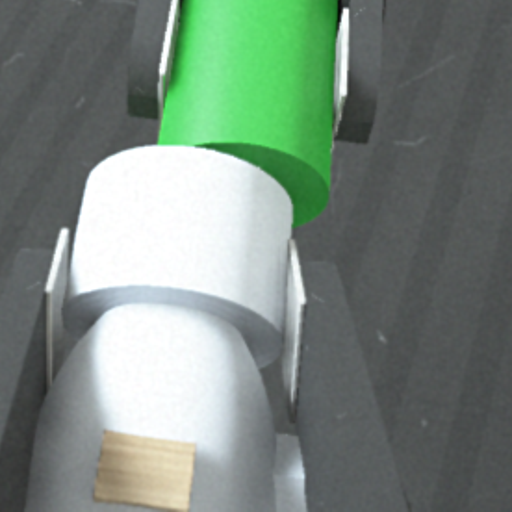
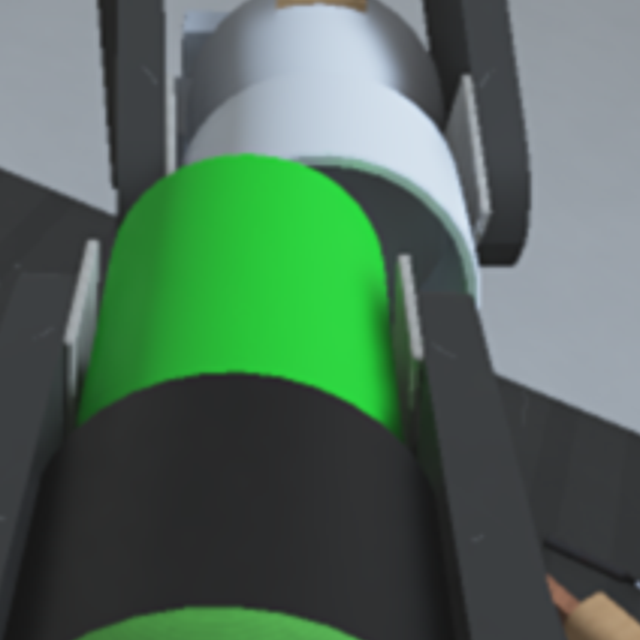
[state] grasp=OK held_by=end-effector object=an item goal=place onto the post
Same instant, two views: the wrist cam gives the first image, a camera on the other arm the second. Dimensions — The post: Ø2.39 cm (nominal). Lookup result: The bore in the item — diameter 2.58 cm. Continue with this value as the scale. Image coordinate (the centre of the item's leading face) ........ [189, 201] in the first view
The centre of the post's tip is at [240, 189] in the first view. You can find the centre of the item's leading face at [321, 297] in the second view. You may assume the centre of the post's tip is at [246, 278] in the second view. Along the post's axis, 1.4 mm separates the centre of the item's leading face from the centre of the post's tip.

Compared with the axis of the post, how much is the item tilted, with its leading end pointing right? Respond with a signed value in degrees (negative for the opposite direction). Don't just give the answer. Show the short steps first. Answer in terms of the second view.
Leading end at [321, 297]
50 mm back along its center line: [312, 85]
If it were straight, that would be at [312, 85]
The difference has a component of 0.0 px right
At about 8.56 px/mm, that's 0.0 / 8.56 = 0.0 mm
Its tail end leans asin(0.0 / 50) = 0° that way
Final answer: 0

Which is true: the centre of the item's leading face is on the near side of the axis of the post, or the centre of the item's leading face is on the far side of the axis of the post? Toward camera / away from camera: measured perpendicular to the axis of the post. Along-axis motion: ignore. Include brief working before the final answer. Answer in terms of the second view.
The second view: leading end at [321, 297], post at [246, 278]
The first view: leading end at [189, 201], post at [240, 189]
Let g be the gap along the axis, d the offset away from the second view's camera, and s the offset to the right in the second view
s ≈ 6.6 mm
In the second view it looks -1.3 mm out along the axis: 0.48 g - 0.88 d + 0.04 s = -1.3
In the first view it looks 2.3 mm out along the axis: 0.87 g + 0.5 d - 0.03 s = 2.3
Solving: g = 1.4 mm, d = 2.5 mm
Final answer: Far side
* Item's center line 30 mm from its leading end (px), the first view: [158, 422]
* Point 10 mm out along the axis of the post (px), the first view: [233, 257]
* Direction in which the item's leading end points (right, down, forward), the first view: [0.13, -0.78, 0.61]
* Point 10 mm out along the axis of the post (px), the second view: [248, 226]
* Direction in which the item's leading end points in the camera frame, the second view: [-0.02, 0.30, -0.95]
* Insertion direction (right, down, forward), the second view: [-0.02, 0.30, -0.95]
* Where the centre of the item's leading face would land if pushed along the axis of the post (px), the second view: [321, 305]
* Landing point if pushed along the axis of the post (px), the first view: [190, 192]
